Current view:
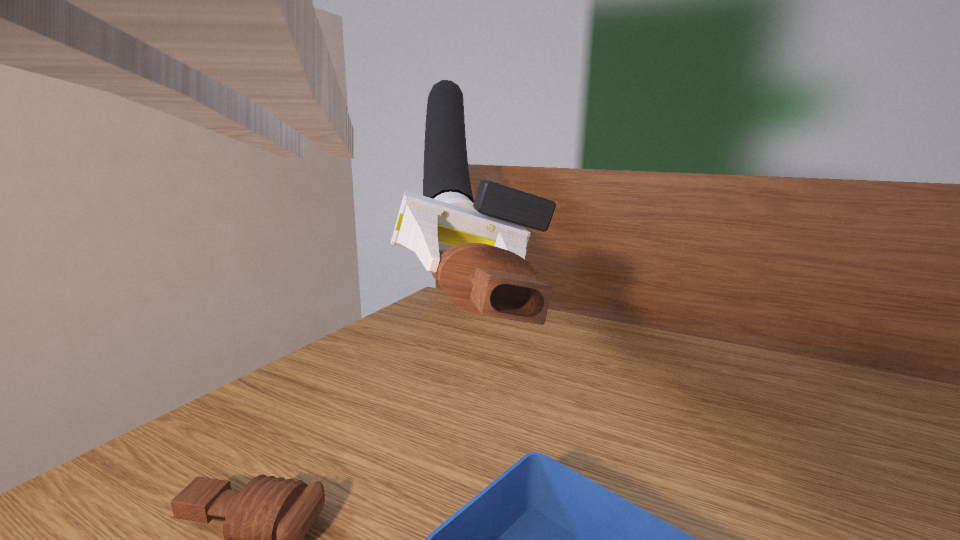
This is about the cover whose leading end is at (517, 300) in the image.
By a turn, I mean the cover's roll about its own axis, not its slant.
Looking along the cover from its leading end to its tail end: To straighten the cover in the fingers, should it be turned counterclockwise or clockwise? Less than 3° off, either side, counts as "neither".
clockwise

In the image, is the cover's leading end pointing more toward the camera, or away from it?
toward
